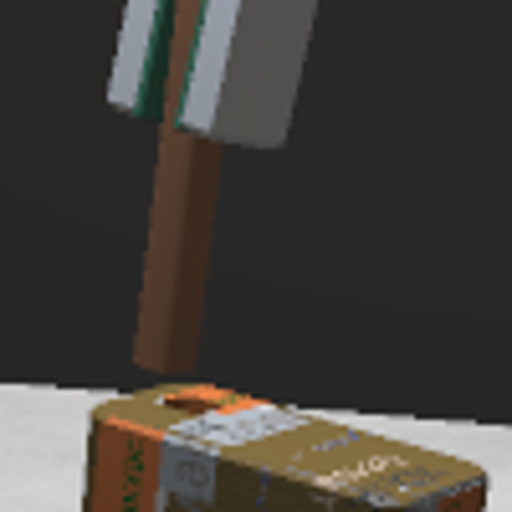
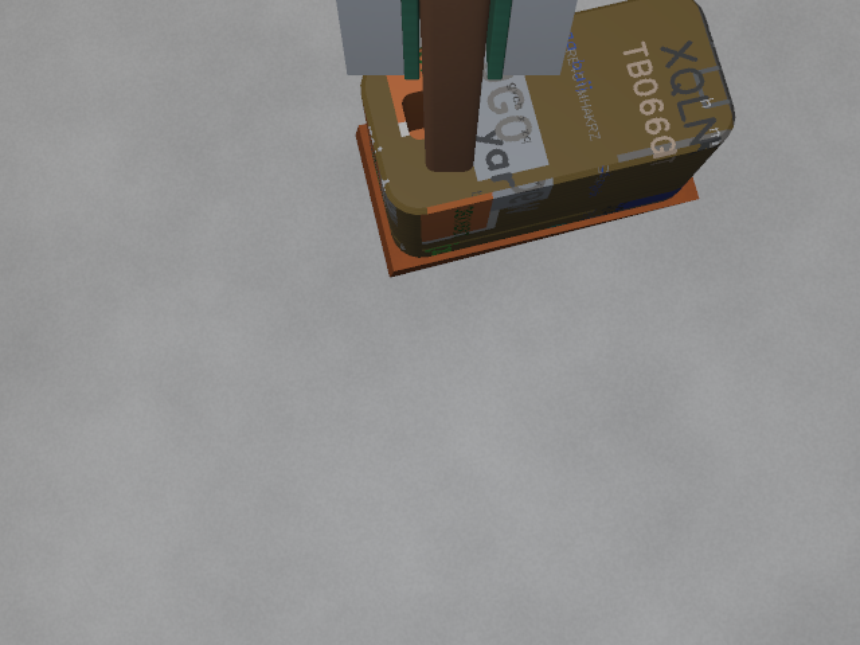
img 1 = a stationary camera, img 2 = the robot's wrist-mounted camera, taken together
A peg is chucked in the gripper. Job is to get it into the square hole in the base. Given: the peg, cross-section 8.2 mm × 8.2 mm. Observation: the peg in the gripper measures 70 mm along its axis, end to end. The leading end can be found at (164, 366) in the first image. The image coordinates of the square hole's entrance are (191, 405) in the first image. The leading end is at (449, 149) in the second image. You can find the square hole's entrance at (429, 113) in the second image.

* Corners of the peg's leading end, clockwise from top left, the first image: (129, 361), (167, 359), (198, 371), (160, 374)
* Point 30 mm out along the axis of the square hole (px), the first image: (209, 231)
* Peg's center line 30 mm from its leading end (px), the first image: (186, 186)
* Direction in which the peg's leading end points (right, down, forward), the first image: [-0.11, 0.92, 0.38]
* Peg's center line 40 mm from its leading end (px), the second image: (453, 23)
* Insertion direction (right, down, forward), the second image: [0.00, 0.16, 0.99]
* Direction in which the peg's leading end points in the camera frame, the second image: [0.01, 0.21, 0.98]
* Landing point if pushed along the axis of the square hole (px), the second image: (448, 166)
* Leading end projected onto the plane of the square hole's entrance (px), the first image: (159, 416)
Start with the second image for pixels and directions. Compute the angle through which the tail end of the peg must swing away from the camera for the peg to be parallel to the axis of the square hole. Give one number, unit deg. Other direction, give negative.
-3
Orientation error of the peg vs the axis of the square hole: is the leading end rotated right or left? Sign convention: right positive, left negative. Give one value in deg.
1
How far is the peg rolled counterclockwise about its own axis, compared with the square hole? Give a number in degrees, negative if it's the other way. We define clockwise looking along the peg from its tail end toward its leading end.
-14
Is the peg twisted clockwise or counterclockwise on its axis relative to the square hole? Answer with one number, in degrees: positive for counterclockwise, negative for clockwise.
-14
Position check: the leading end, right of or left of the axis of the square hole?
Right
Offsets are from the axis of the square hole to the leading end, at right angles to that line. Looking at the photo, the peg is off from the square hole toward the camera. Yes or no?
Yes
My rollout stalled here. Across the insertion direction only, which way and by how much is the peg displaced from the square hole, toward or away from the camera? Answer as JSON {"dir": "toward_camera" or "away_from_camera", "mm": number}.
{"dir": "toward_camera", "mm": 10.0}
